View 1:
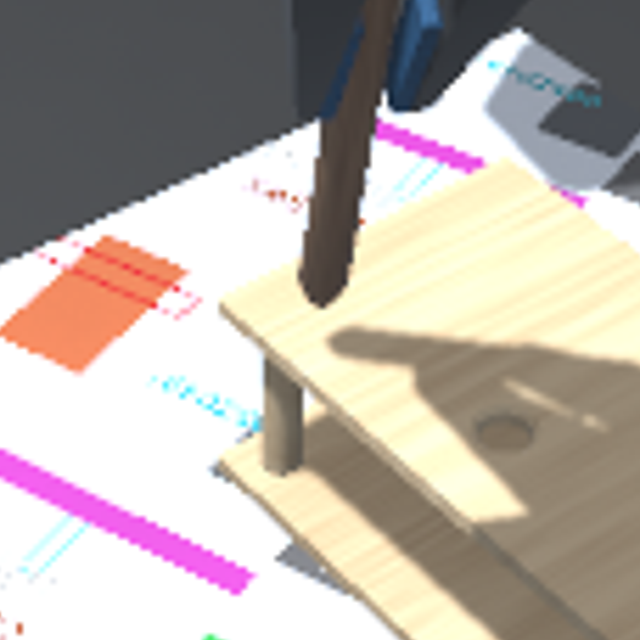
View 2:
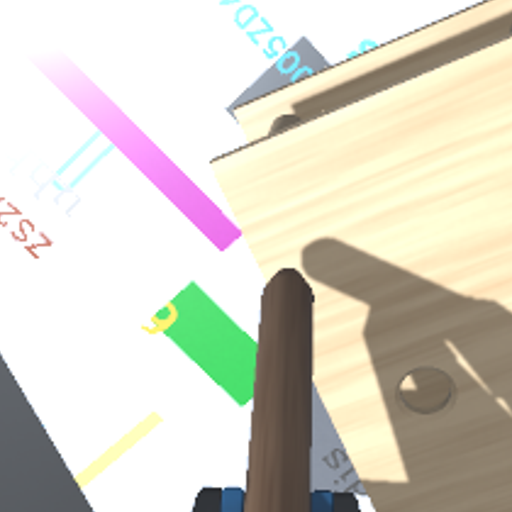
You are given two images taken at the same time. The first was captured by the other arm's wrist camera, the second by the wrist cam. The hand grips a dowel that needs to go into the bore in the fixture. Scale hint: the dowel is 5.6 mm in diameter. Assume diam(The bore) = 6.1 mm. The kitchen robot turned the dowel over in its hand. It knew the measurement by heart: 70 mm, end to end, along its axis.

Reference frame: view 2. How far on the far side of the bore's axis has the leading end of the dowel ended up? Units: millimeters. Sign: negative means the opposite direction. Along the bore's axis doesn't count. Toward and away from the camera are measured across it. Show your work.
View 2: tip at [288, 279], bore at [426, 394]
View 1: tip at [320, 296], bore at [505, 428]
Let g be the gap along the axis, d the offset away from view 2's camera, and s the offset to the right in view 2
s ≈ -15.8 mm
In view 2 it looks -13.7 mm out along the axis: 0.47 g + 0.88 d + 0.11 s = -13.7
In view 1 it looks 12.1 mm out along the axis: 0.73 g - 0.63 d + 0.26 s = 12.1
Solving: g = 7.2 mm, d = -17.4 mm
Answer: -17.4

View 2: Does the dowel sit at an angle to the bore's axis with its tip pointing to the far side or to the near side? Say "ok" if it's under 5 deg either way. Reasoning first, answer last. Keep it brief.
If it were straight, the dowel would be seen about 22° from end-on
It's seen about 34° from end-on
Its rear end leans 34 - 22 = 12° to the far side, so its tip points to the near side
Answer: near side

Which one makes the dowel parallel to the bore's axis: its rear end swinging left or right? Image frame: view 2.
left

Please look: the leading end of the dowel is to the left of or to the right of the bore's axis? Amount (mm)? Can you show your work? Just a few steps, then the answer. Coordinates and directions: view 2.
Tip at [288, 279], bore at [426, 394]
Gap along the axis ≈ 7.1 mm
Pushed straight in, it lands at [292, 256]
Its miss has a component of 135.5 px left
Scale that way ≈ 8.59 px/mm
Offset = 135.5 / 8.59 = 15.8 mm
Answer: left, 15.8 mm
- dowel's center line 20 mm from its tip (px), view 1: [340, 174]
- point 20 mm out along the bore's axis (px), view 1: [518, 284]
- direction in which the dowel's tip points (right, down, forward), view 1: [-0.09, 0.67, 0.74]
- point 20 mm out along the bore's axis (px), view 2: [434, 484]
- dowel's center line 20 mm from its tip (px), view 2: [282, 397]
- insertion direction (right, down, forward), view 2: [0.06, -0.41, 0.91]
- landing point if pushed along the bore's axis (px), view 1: [318, 345]
